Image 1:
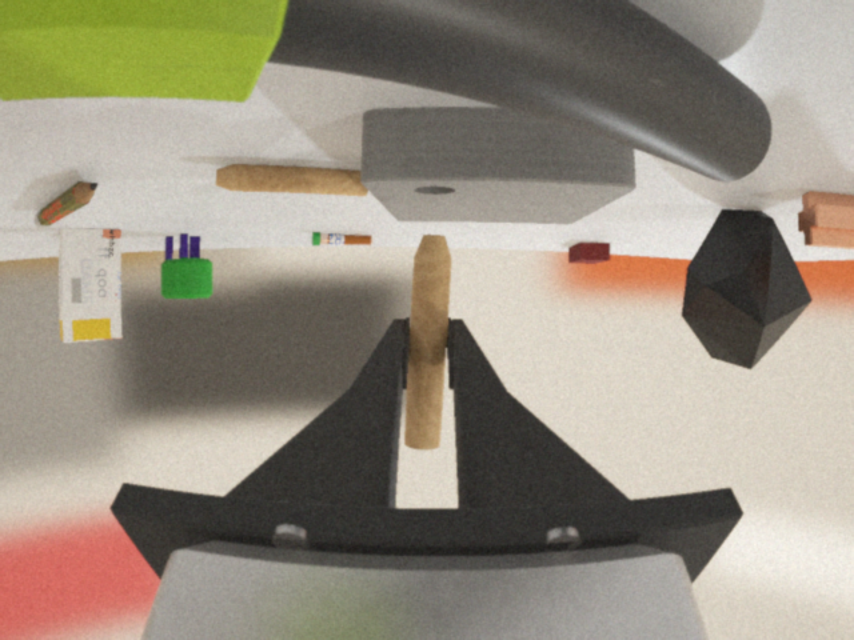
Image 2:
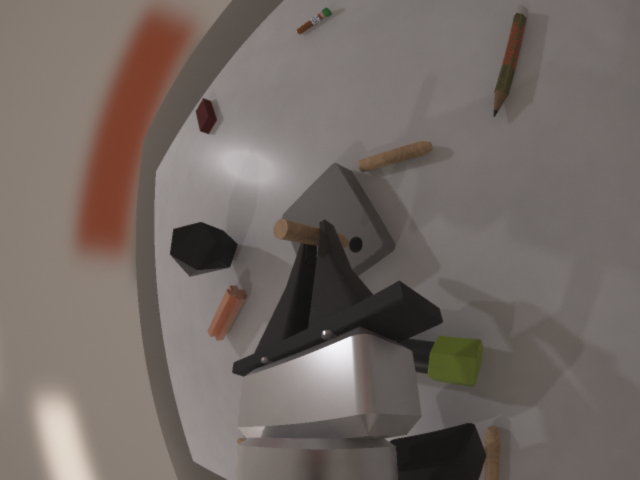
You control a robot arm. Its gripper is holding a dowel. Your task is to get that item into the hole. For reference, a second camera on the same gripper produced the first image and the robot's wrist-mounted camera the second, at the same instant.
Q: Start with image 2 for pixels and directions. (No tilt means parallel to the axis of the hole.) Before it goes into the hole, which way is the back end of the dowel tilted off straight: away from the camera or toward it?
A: The back end is tilted 2° toward the camera.

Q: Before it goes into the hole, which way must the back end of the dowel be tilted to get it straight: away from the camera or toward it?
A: The back end must be tilted 2° away from the camera.

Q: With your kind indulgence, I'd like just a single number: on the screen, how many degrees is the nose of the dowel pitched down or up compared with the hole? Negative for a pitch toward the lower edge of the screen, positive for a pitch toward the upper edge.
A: -2°

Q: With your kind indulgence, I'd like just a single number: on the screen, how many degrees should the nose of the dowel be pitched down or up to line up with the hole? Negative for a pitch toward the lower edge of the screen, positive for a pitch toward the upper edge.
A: +2°
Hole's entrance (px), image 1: (434, 190)
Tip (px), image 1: (434, 235)
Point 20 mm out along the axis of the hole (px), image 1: (434, 275)
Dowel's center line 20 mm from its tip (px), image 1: (429, 321)
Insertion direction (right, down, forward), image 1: [0.01, -1.00, -0.08]
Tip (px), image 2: (345, 242)
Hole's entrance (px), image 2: (355, 244)
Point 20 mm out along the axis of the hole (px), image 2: (335, 241)
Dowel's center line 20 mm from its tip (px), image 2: (323, 238)
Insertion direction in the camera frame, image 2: [0.65, 0.11, 0.75]
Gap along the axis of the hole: 10.7 mm
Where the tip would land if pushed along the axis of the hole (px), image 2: (355, 244)
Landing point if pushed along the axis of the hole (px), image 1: (434, 190)
